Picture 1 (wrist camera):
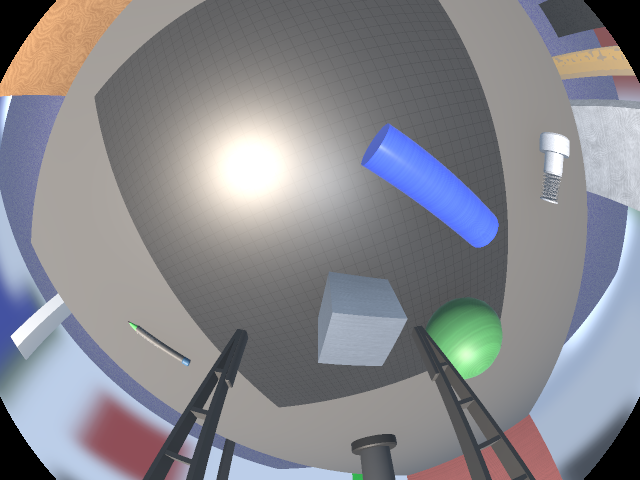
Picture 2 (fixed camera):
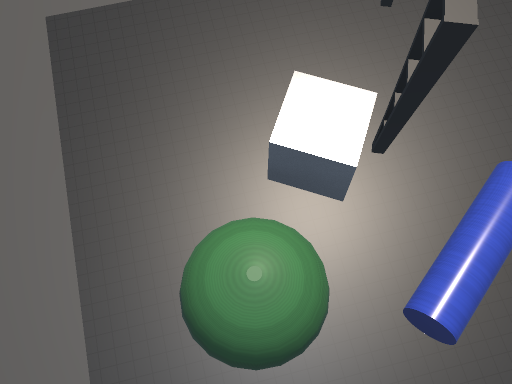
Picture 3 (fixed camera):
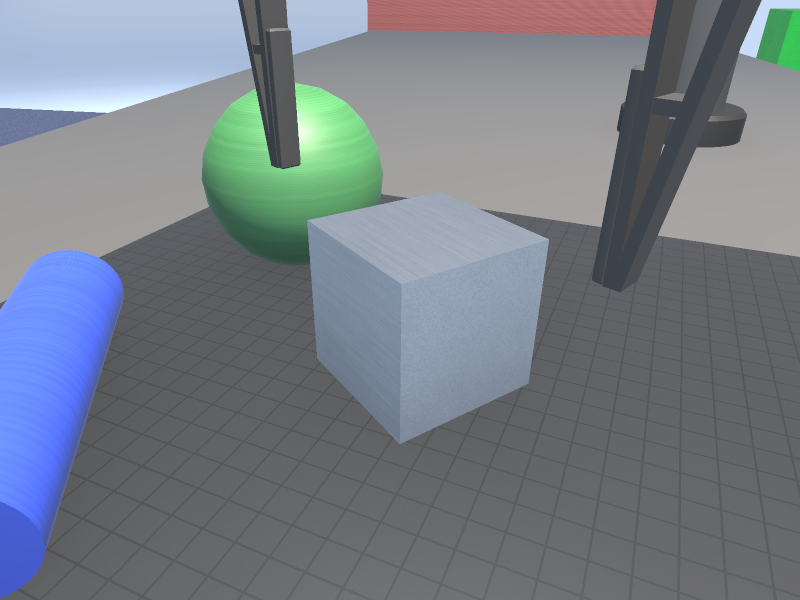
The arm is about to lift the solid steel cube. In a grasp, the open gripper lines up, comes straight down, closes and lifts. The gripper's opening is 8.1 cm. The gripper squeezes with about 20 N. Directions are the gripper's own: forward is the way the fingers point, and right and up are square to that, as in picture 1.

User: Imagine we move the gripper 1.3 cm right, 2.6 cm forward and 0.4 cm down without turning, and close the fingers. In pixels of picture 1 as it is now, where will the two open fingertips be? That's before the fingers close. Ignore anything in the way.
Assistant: [280, 307] and [415, 303]

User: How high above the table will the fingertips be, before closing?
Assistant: 3.5 cm

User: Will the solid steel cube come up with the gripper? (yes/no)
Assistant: no

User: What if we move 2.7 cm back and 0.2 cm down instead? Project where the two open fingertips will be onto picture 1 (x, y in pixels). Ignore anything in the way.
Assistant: [234, 380] and [429, 374]
